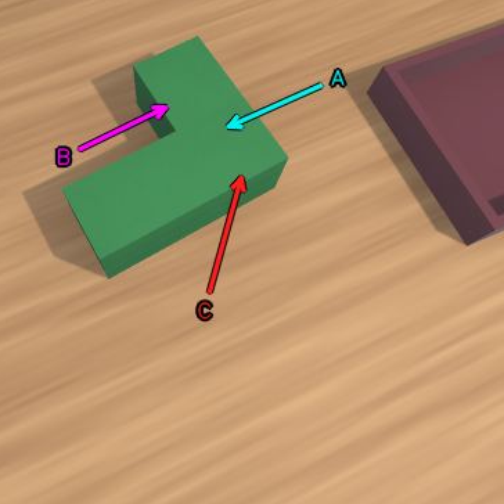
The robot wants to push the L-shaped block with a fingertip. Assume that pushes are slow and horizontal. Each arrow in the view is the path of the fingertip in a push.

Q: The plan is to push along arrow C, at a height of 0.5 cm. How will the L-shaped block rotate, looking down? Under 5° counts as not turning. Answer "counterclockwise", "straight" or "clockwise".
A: counterclockwise
